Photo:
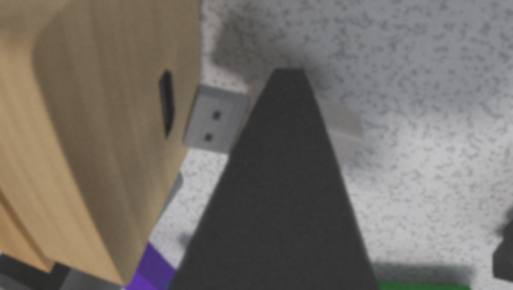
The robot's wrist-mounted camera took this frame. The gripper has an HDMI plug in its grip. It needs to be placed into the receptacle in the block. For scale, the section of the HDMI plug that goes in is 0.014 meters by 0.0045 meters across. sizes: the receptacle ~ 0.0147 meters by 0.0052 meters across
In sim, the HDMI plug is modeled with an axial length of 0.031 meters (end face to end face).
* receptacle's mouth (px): (167, 102)
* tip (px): (190, 112)
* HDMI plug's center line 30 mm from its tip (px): (343, 146)
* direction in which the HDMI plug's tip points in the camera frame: [-0.92, -0.20, -0.35]
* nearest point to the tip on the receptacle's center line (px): (188, 107)
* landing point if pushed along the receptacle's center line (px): (169, 107)
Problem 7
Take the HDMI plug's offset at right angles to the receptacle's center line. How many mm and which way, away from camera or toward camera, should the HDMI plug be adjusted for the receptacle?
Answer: 2 mm toward the camera.
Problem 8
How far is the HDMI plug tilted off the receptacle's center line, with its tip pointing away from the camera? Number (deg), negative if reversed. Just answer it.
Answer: -21
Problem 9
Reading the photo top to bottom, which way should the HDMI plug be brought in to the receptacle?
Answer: Toward the top
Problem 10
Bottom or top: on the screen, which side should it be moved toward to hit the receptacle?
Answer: top
